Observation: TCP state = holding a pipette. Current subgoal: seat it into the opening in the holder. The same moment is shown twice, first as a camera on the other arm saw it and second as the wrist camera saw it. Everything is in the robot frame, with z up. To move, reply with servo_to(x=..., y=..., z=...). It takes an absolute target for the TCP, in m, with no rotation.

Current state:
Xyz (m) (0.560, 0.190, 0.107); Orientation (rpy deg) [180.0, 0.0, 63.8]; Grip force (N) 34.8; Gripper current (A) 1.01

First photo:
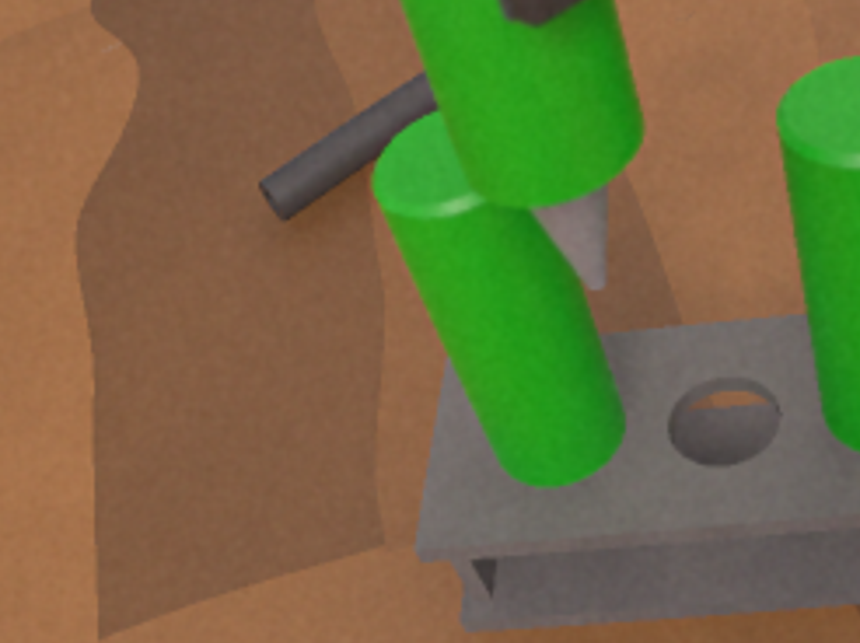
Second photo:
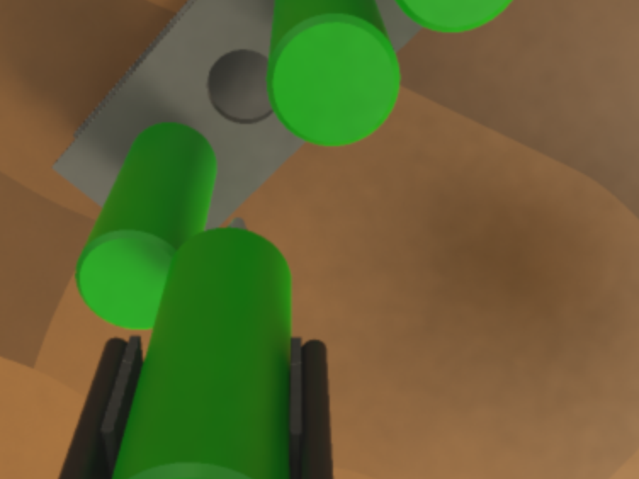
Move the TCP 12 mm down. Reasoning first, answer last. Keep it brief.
Now at (0.560, 0.190, 0.107)
Move by (0.000, 0.000, -0.012)
x: 0.560 + 0.000 = 0.560
y: 0.190 + 0.000 = 0.190
z: 0.107 - 0.012 = 0.095
=> servo_to(x=0.560, y=0.190, z=0.095)
